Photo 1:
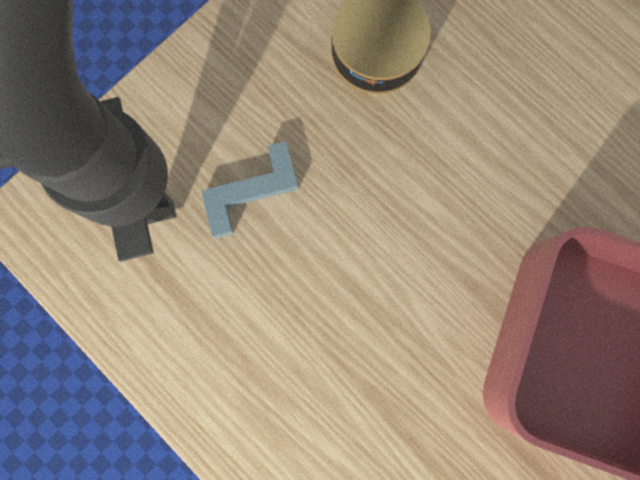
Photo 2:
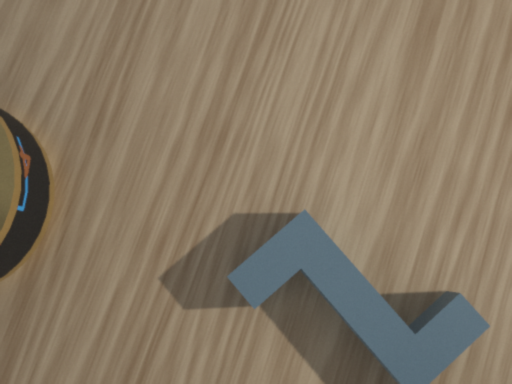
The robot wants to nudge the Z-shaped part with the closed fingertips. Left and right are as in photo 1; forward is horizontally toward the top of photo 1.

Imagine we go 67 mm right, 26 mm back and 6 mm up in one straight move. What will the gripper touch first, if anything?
The Z-shaped part
